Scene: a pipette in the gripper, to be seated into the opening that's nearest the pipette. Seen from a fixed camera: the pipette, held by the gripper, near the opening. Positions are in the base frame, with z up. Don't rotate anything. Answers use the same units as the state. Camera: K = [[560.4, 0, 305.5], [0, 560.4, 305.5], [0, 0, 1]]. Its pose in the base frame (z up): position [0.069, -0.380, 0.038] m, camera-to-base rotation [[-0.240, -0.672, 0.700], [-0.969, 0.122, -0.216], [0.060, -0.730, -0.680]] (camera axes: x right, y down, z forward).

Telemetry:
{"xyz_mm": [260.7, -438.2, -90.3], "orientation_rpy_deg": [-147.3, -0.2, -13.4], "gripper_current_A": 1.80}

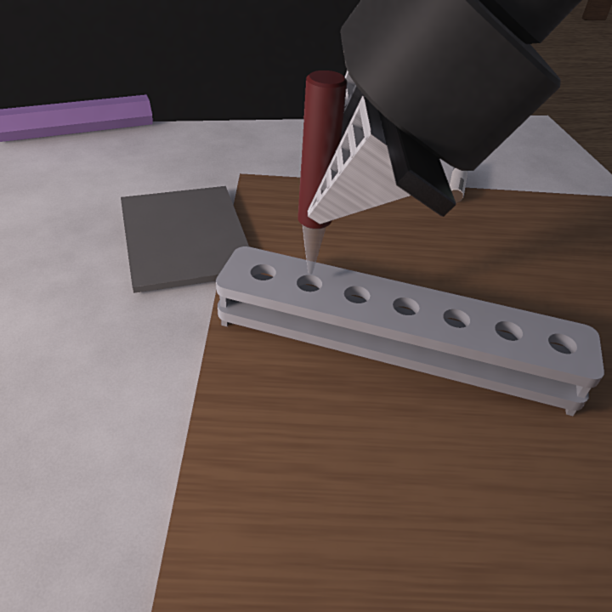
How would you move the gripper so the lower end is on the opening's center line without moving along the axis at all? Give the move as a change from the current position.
[-0.1, 0.1, 0.0]
